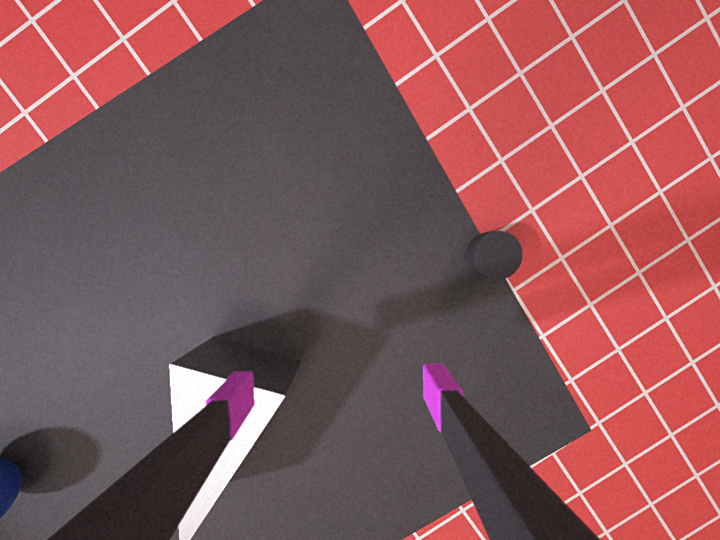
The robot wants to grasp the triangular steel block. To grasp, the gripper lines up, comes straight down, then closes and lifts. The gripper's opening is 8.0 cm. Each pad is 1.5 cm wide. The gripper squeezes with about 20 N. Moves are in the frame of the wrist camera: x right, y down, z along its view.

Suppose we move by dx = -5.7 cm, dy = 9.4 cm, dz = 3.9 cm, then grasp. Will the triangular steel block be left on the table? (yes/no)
yes

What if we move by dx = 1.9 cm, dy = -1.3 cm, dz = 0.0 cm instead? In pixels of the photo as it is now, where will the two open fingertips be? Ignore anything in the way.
[294, 360] and [462, 354]

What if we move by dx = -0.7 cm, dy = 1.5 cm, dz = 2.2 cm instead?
[256, 398] and [400, 392]

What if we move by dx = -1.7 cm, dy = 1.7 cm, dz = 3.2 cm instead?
[246, 393] and [381, 387]

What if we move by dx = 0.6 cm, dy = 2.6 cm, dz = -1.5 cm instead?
[255, 467] and [446, 458]

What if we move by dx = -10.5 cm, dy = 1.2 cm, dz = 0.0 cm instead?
[32, 413] and [203, 406]

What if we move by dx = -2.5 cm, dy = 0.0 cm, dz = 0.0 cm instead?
[201, 388] and [370, 381]

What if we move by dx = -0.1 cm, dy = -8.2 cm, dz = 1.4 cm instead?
[263, 219] and [416, 214]
